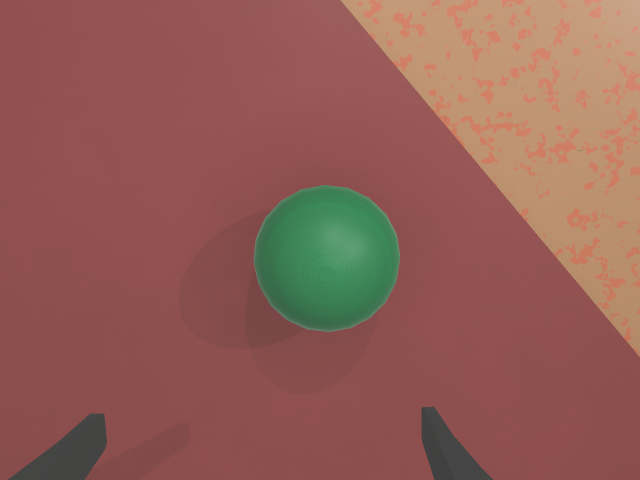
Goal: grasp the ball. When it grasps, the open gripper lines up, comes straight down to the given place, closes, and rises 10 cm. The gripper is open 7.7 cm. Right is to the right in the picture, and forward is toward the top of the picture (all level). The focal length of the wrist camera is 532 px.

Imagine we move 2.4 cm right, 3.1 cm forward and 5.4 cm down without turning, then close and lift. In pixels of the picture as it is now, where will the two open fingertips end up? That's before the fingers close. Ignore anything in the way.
(234, 258) and (464, 254)

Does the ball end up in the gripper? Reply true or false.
true
